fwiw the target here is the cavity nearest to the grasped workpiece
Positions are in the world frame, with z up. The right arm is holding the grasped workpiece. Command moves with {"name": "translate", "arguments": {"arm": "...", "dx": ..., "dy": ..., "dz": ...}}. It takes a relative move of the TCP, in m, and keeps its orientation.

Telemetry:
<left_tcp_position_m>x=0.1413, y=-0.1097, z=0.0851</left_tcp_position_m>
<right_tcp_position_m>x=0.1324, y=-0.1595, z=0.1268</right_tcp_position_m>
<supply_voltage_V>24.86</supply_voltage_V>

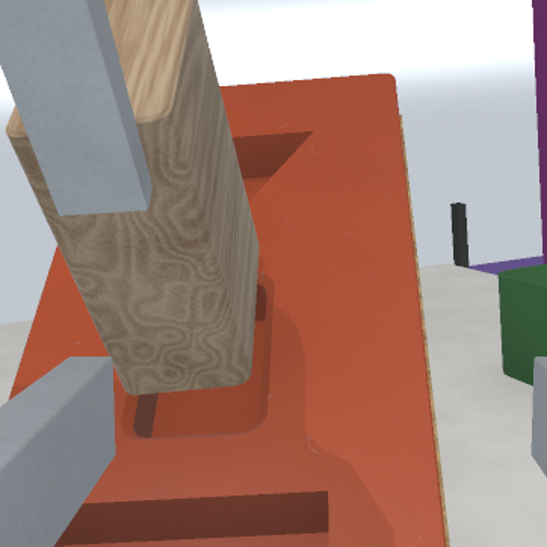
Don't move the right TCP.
{"name": "translate", "arguments": {"arm": "right", "dx": 0.0000, "dy": 0.0000, "dz": 0.0000}}
